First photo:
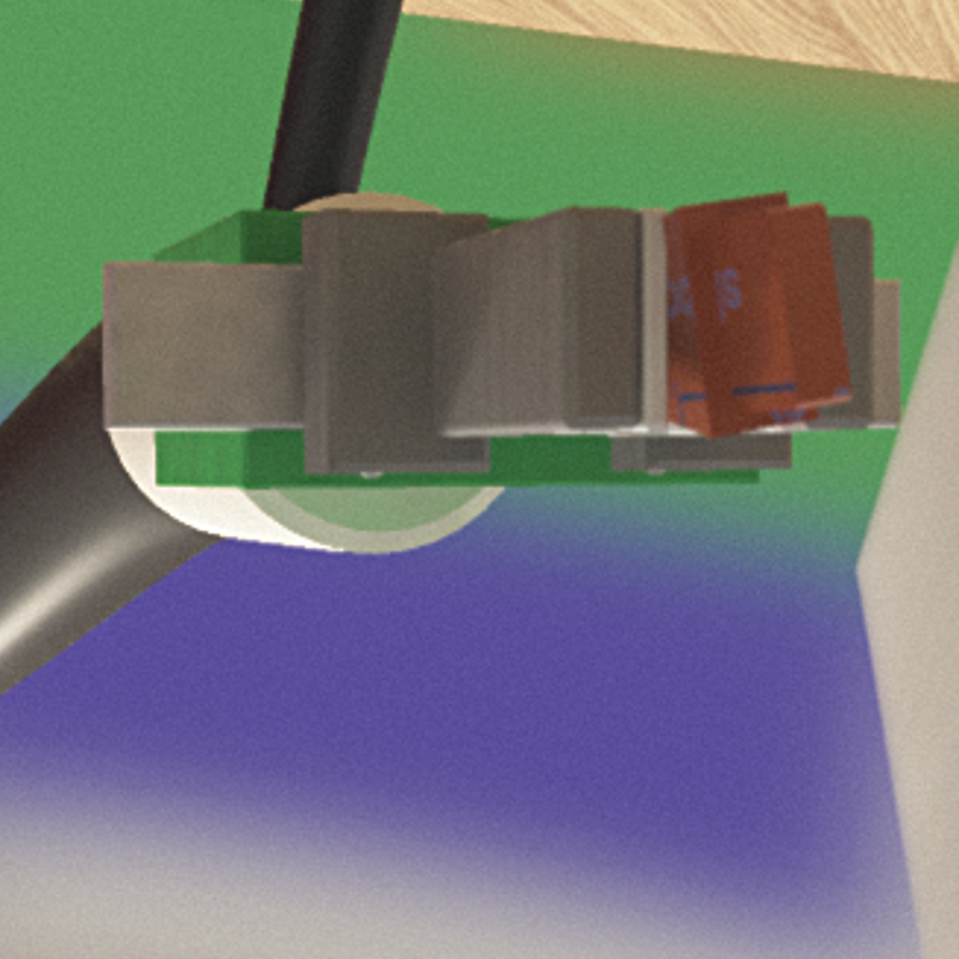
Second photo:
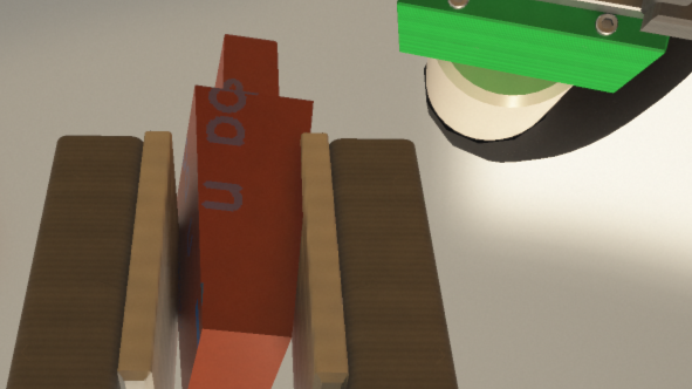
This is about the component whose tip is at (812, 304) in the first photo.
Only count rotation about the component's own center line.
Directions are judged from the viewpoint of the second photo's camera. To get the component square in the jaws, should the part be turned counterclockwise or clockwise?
counterclockwise
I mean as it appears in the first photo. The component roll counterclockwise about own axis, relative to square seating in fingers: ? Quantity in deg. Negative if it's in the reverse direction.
9.0
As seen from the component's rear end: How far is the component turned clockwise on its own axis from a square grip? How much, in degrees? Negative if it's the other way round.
9.0
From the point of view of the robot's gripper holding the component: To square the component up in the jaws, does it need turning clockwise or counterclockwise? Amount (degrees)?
counterclockwise, 9.0°
